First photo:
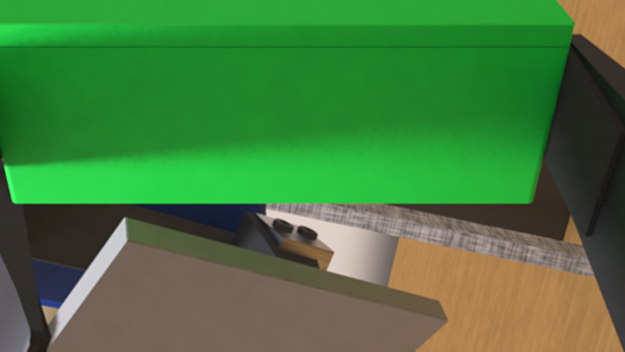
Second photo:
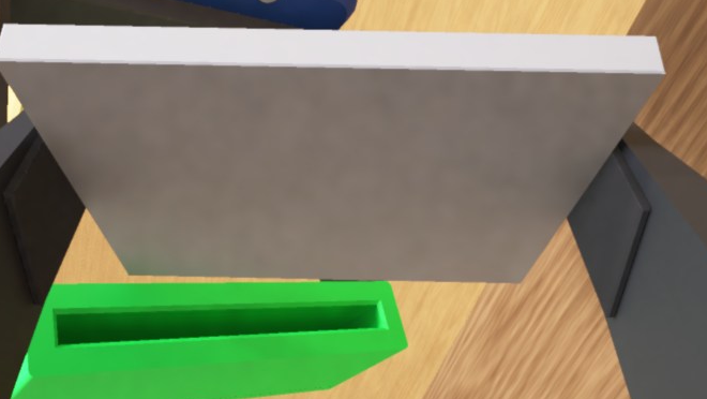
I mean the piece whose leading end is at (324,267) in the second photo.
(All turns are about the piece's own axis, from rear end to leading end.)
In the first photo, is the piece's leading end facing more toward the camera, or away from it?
Toward
